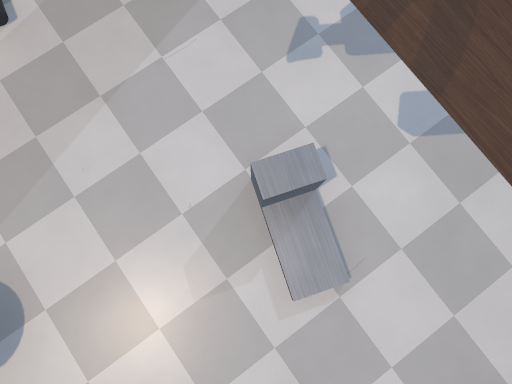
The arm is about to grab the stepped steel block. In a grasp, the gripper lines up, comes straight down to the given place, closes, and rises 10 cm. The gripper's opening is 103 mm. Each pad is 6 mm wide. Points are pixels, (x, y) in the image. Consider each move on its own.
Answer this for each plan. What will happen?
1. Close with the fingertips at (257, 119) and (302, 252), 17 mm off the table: It's held firmly, and lifts cleanly.
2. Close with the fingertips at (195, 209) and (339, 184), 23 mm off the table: It's held firmly, and lifts cleanly.
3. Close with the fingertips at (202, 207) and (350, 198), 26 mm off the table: It slips out as the fingers close.
